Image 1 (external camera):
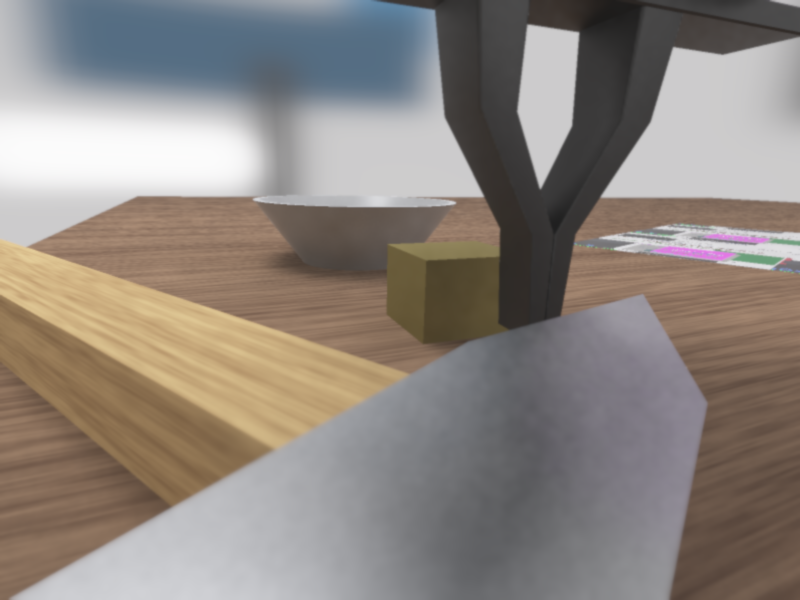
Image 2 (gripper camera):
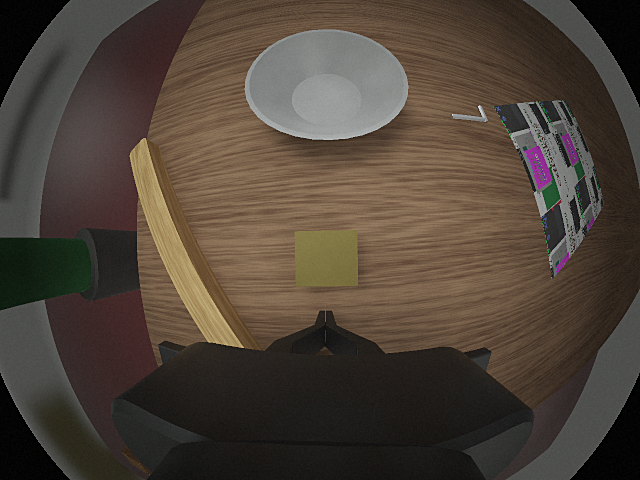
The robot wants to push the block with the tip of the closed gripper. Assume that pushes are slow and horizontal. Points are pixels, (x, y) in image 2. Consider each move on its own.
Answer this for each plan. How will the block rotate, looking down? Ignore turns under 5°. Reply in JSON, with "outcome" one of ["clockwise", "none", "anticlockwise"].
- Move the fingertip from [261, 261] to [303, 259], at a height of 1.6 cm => {"outcome": "none"}
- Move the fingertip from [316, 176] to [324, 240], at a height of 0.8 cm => {"outcome": "none"}
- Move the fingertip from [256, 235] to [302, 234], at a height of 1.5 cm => {"outcome": "clockwise"}
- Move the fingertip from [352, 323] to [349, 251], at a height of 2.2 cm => {"outcome": "anticlockwise"}
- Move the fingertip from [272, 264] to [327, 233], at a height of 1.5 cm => {"outcome": "clockwise"}
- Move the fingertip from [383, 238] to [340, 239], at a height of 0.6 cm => {"outcome": "anticlockwise"}
